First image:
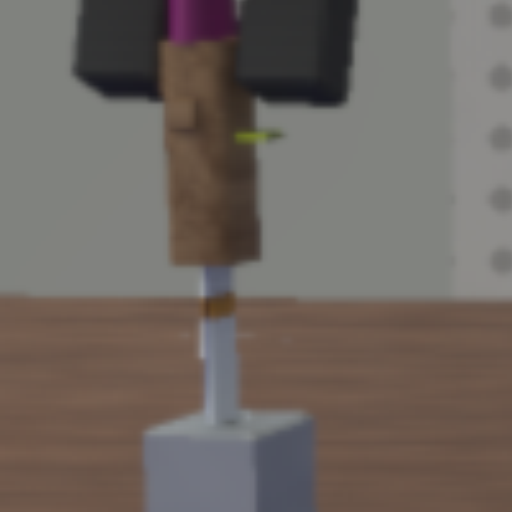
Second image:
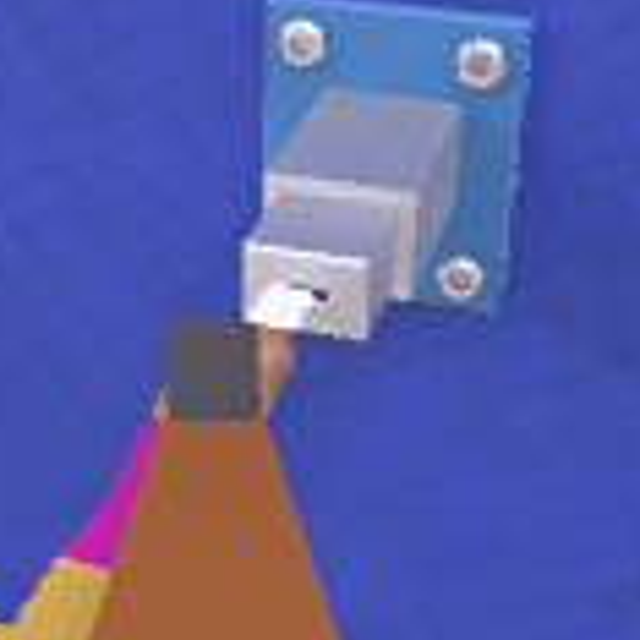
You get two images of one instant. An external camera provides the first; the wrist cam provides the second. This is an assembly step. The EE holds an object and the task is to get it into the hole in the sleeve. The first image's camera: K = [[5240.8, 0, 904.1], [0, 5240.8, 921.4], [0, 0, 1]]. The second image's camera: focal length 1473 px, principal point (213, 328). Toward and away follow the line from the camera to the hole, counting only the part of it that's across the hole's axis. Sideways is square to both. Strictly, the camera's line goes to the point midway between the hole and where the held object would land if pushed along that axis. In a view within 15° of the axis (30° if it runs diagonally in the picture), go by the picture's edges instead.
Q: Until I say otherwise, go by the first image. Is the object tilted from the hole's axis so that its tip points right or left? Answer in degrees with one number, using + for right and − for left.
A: +1
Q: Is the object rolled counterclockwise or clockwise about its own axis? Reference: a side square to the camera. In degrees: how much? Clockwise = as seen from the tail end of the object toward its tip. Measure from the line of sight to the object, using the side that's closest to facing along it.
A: Can't tell exactly from this view: probably between 43 deg clockwise and 3 deg clockwise. I'd look again from closer, or from another side.
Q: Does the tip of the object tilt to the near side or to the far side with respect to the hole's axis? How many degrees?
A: 0 deg
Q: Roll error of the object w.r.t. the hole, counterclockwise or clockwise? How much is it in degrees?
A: Hard to tell from this view: probably between 16 deg clockwise and 14 deg counterclockwise. I'd look again from closer, or from another side.
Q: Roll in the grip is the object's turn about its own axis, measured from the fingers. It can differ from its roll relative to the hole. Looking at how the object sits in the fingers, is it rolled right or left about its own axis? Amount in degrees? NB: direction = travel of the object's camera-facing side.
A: Unclear from this view: probably between 10 deg left and 20 deg right. A closer look or another angle would help.
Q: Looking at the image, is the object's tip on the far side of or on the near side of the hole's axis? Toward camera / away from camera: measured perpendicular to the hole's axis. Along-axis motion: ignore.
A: near side
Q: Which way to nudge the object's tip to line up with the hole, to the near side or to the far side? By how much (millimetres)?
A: 1.2 mm to the far side
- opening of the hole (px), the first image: (230, 421)
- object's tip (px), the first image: (223, 421)
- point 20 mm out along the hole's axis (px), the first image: (225, 178)
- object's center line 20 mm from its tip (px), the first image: (212, 177)
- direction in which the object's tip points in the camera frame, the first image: [0.01, 0.97, 0.22]
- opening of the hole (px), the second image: (304, 293)
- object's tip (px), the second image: (292, 291)
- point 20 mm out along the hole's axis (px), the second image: (247, 390)
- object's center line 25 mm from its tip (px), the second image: (216, 410)
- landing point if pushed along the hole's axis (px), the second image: (292, 291)
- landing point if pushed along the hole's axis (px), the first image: (223, 423)
